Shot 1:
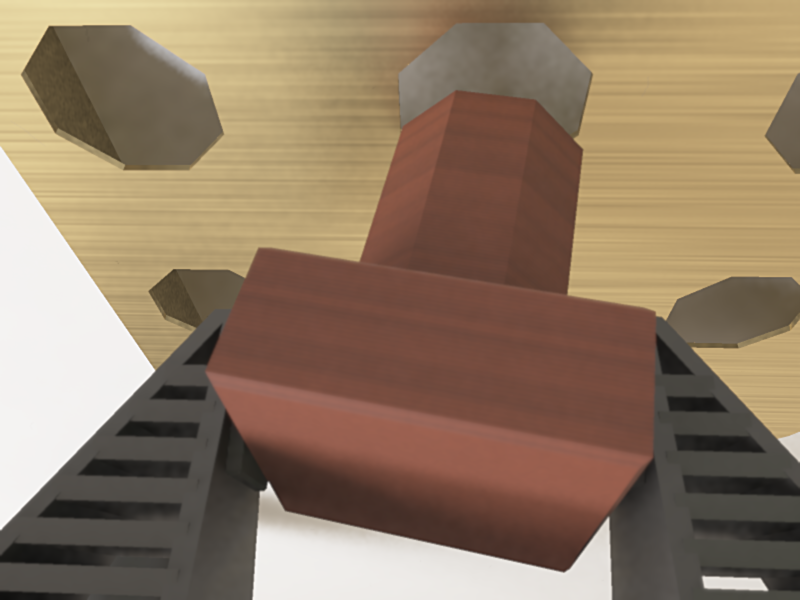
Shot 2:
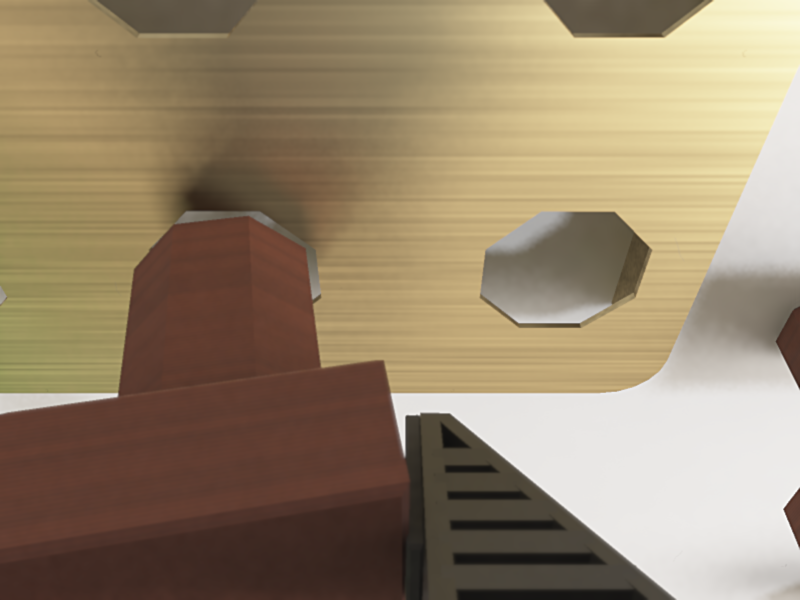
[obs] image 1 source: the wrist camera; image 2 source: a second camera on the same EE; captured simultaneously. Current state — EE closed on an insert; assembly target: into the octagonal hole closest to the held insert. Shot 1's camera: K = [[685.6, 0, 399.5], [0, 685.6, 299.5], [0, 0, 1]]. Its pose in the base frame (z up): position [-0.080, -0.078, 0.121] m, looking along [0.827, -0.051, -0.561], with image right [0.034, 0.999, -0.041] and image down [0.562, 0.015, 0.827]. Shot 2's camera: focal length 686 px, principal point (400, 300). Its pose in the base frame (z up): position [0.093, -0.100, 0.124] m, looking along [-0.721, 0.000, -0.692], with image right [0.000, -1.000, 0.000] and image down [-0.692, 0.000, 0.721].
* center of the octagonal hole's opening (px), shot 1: (491, 106)
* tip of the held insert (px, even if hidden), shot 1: (489, 159)
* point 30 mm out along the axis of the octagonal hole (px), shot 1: (498, 242)
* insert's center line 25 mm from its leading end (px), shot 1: (465, 274)
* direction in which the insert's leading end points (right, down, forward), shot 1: [0.22, -0.81, 0.54]
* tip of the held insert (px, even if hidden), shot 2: (227, 278)
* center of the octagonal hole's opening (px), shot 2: (238, 274)
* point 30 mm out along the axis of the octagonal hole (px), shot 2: (208, 399)
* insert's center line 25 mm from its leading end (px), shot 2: (228, 386)
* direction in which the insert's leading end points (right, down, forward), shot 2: [-0.18, -0.71, 0.68]
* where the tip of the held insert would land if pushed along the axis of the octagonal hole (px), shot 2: (233, 253)
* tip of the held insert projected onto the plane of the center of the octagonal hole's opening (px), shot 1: (488, 131)
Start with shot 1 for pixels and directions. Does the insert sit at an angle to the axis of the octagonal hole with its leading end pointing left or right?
right
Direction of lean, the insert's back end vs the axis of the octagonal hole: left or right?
left
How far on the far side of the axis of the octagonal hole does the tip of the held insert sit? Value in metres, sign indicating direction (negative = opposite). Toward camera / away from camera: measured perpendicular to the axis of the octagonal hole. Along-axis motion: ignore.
0.0057
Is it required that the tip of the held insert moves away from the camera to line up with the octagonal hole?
no
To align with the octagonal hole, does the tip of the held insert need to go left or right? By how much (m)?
0.0008 m right
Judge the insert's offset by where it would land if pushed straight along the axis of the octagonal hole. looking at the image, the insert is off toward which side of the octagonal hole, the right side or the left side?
the left side
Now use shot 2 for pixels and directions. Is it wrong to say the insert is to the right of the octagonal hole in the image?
Yes
